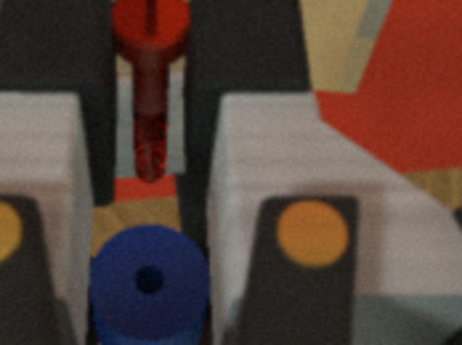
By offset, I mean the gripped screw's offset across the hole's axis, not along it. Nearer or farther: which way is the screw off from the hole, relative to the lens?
Farther
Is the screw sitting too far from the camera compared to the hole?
Yes
